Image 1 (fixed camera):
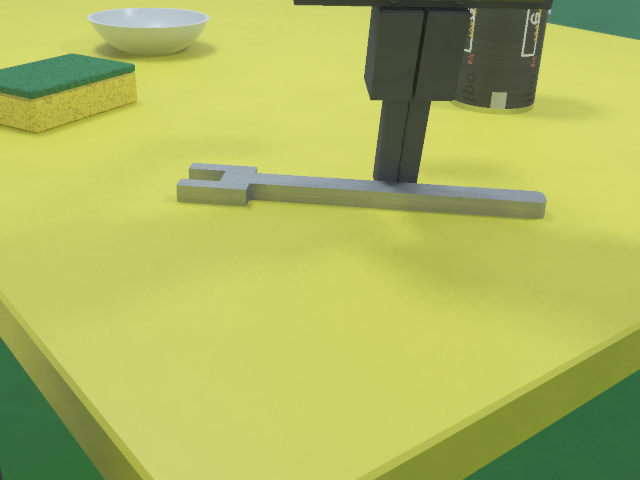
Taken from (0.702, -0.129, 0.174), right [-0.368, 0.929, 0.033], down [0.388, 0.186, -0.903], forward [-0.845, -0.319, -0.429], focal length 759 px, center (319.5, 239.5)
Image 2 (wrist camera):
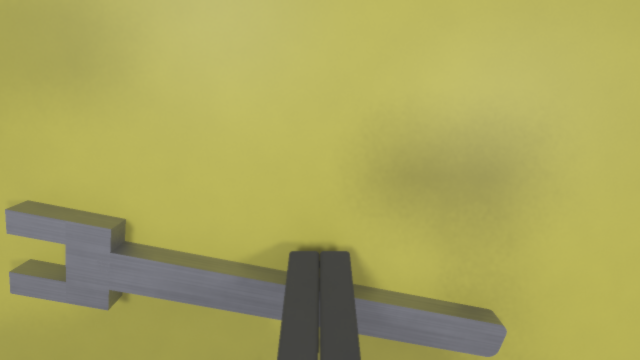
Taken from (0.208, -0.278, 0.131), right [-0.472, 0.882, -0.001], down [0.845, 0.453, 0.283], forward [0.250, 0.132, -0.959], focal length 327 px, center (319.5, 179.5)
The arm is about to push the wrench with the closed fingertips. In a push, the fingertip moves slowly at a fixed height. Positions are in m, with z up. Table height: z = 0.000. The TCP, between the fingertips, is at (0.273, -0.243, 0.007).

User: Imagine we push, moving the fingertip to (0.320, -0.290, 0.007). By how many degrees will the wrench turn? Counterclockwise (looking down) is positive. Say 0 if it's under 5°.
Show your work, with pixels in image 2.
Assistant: The push goes from (319, 263) to (177, 302).
In image 2, it goes mostly left.
The center of mass is at (245, 288).
The push's line passes through the center of mass.
Pushing left, through the center of mass, slides it with almost no turn.
Answer: 0
